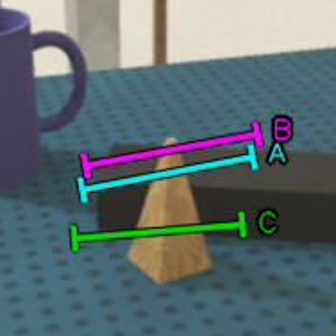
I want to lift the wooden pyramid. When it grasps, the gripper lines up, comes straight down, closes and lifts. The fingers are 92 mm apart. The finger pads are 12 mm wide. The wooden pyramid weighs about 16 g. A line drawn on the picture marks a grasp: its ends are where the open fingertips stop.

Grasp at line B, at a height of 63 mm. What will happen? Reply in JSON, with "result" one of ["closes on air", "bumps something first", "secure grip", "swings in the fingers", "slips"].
{"result": "secure grip"}
